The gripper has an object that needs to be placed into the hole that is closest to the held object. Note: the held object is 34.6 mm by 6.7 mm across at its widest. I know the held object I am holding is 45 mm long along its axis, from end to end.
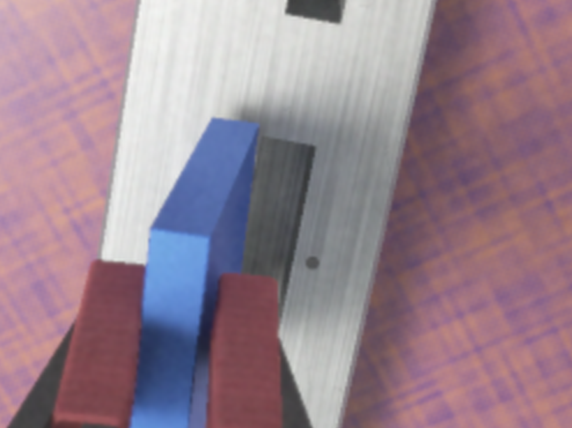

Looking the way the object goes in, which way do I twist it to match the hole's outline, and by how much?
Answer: Clockwise, 4°
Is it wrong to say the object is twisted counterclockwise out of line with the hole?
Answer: No
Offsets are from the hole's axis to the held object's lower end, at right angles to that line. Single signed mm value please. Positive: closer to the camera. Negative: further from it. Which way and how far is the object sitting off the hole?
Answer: 4.3
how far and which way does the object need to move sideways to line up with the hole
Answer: 6.8 mm right
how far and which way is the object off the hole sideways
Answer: 6.8 mm left
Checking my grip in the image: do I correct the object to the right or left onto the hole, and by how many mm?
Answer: Right, 6.8 mm
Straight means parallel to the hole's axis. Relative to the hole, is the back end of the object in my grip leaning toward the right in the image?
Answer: No
